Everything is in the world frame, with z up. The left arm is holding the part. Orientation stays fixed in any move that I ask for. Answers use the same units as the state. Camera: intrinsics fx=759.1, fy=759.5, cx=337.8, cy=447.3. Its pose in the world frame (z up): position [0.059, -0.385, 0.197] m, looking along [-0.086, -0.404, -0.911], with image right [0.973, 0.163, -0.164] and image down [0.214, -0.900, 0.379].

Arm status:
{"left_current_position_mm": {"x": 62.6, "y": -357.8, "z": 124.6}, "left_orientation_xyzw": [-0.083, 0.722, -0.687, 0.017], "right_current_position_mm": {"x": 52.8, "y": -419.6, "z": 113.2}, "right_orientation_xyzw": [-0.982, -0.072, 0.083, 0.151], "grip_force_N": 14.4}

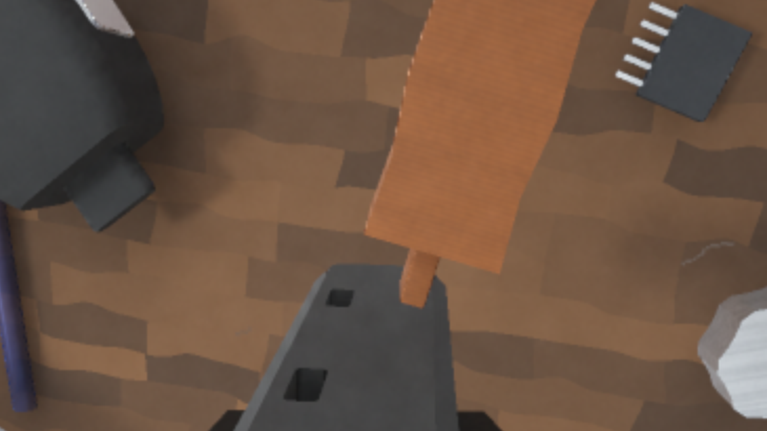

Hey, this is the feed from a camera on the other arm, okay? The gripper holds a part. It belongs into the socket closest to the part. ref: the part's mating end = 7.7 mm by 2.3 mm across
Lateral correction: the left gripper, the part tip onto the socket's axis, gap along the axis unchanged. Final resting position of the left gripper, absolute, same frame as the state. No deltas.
{"x": 53.4, "y": -359.4, "z": 129.0}
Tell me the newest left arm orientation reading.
[-0.083, 0.722, -0.687, 0.017]
